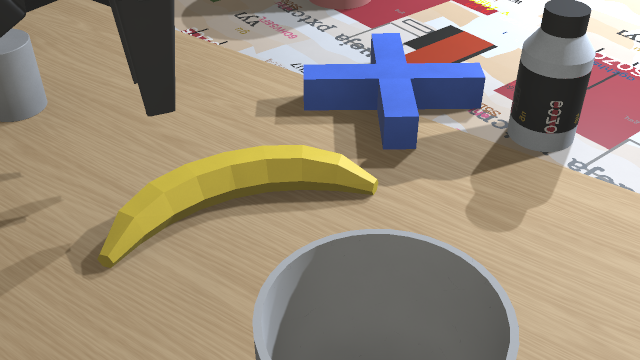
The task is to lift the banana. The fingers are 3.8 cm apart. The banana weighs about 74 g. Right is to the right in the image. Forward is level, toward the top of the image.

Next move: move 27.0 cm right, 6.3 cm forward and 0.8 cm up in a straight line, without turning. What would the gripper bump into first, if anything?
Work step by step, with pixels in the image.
Path of the gripper's tip: (153, 95) to (570, 36)
Height above the table: 5.7 cm to 6.4 cm
After 22.5 cm, a finger hits the bottle at (528, 54).
Answer: The bottle
